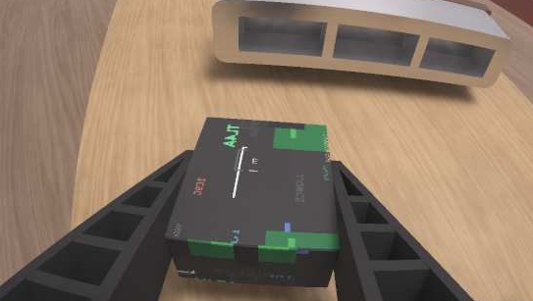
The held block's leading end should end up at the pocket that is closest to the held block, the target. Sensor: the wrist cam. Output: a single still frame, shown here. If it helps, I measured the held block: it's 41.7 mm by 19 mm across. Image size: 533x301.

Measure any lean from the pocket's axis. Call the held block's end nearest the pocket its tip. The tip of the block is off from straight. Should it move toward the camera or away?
toward
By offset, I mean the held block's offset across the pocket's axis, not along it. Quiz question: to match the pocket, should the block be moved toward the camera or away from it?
Toward it
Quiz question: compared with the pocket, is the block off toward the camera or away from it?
Away from it
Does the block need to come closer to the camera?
Yes.
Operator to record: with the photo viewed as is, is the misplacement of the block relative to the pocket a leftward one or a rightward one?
Leftward
